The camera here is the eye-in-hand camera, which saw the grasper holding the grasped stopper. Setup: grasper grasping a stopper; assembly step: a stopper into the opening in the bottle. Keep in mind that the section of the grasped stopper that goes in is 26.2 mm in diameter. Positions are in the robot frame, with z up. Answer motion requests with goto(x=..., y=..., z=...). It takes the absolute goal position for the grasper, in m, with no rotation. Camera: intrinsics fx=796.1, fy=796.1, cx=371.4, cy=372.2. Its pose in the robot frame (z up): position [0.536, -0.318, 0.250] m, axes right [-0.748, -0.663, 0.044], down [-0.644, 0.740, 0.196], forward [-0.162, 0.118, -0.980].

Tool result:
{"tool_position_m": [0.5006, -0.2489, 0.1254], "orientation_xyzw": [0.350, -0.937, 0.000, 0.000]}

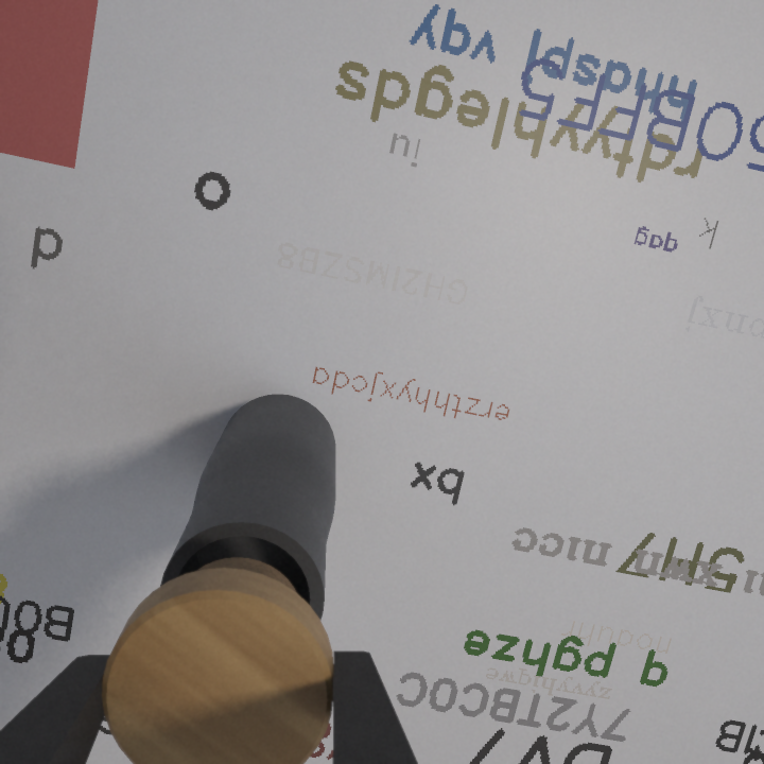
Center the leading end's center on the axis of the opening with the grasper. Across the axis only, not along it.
goto(x=0.5007, y=-0.2491, z=0.1254)

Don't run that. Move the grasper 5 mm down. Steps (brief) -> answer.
Now at [0.5006, -0.2489, 0.1254]
Move by [0.0000, 0.0000, -0.0050]
x: 0.5006 + 0.0000 = 0.5006
y: -0.2489 + 0.0000 = -0.2489
z: 0.1254 - 0.0050 = 0.1204
Answer: goto(x=0.5006, y=-0.2489, z=0.1204)

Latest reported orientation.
[0.350, -0.937, 0.000, 0.000]
